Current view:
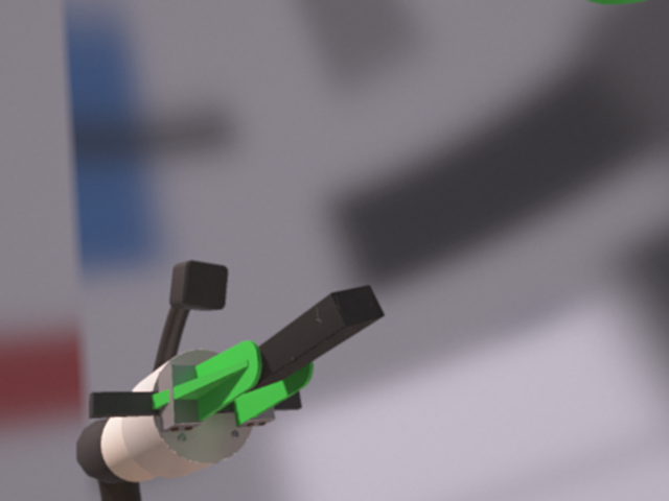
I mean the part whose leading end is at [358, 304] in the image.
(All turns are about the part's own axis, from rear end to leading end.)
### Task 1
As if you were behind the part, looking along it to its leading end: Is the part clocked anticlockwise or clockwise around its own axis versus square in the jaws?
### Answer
Clockwise
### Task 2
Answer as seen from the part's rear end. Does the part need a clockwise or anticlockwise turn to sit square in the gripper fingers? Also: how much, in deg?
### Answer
Anticlockwise, 16°
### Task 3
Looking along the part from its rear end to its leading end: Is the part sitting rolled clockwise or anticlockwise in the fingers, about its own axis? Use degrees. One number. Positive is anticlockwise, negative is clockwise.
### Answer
-16
